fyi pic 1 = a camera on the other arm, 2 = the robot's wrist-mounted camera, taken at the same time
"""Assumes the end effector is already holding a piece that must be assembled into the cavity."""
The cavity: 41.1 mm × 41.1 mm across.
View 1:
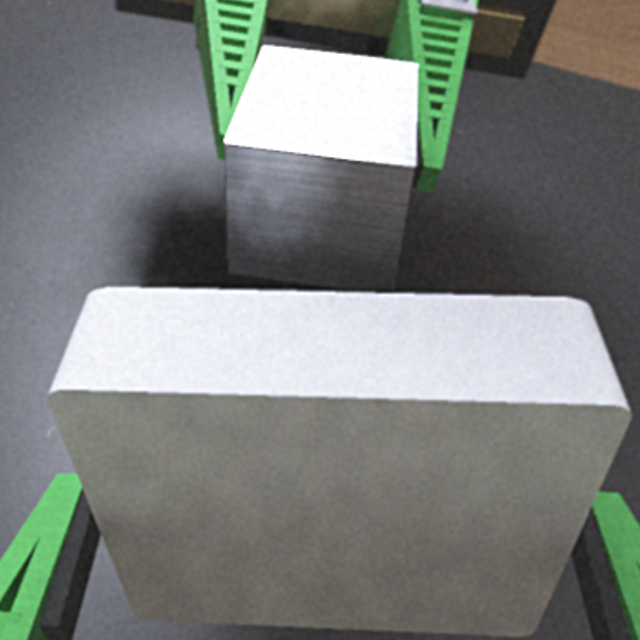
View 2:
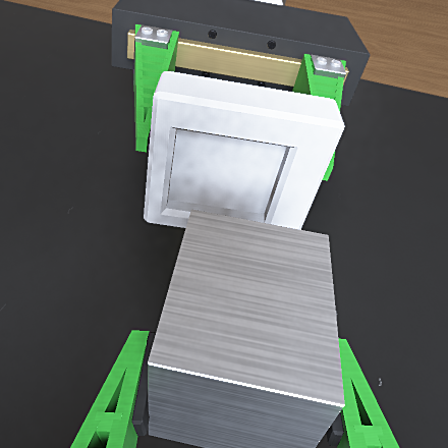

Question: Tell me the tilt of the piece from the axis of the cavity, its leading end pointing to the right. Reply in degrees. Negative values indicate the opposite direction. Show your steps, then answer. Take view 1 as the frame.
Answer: Leading end at (313, 225)
30 mm back along its center line: (330, 137)
If it were straight, that would be at (317, 136)
The difference has a component of 12.9 px to the right
At about 4.19 px/mm, that's 12.9 / 4.19 = 3.1 mm
Its tail end leans asin(3.1 / 30) = 6° that way, so its leading end points to the left
Answer: -6
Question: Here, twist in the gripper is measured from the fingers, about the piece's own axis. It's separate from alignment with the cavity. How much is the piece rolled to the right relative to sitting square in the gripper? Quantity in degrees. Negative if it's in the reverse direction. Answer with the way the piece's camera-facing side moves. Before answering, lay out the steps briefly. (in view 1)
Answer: Across its leading end, its midline runs from (226, 213) to (403, 237)
Square in the fingers, that would run from (226, 205) to (401, 244)
So it's rolled about 7° to the left
Answer: -7
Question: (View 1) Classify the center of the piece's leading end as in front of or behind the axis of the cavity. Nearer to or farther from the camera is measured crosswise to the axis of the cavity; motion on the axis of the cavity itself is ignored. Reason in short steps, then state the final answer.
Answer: View 1: leading end at (313, 225), cavity at (354, 433)
View 2: leading end at (249, 263), cavity at (223, 183)
Let g be the gap along the axis, d the offset away from view 1's camera, and s the offset to the right in view 1
s ≈ -7.8 mm
In view 1 it looks 37.5 mm out along the axis: 0.87 g - 0.5 d - 0.02 s = 37.5
In view 2 it looks 22.0 mm out along the axis: 0.7 g + 0.71 d - 0.08 s = 22.0
Solving: g = 38.4 mm, d = -7.8 mm
Answer: In front
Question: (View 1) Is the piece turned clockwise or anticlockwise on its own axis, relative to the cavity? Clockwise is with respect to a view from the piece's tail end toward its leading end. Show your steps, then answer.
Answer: Across its leading end, its midline runs from (226, 213) to (403, 237)
Matched to the cavity, that would run from (226, 217) to (403, 233)
So it's rolled about 4° anticlockwise
Answer: Anticlockwise
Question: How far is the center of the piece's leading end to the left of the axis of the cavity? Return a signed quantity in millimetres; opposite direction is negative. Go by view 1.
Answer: 7.8
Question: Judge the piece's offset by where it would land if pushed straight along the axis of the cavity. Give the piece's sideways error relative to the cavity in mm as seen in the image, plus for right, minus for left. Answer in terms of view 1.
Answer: -7.8 mm
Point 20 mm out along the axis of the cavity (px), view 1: (352, 328)
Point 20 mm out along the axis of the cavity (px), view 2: (221, 225)
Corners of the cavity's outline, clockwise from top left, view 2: (175, 132), (291, 150), (264, 226), (165, 211)
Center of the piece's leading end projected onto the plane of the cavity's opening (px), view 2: (248, 171)
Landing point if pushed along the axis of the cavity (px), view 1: (304, 403)
